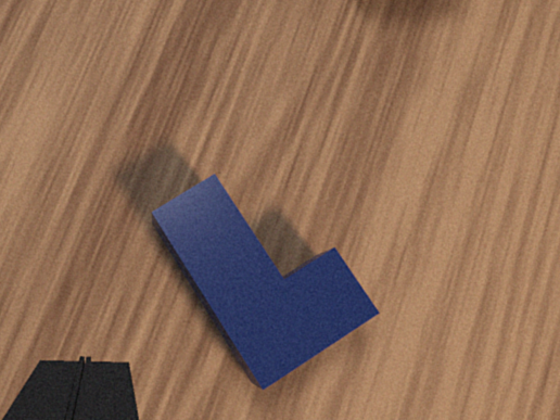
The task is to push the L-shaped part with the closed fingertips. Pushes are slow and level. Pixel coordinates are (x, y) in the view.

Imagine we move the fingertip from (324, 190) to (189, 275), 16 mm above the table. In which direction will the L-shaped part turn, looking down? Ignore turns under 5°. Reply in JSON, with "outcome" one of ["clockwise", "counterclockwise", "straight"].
{"outcome": "counterclockwise"}

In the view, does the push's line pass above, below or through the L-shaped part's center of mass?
Above it

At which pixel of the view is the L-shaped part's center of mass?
(253, 284)

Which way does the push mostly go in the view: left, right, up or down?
left
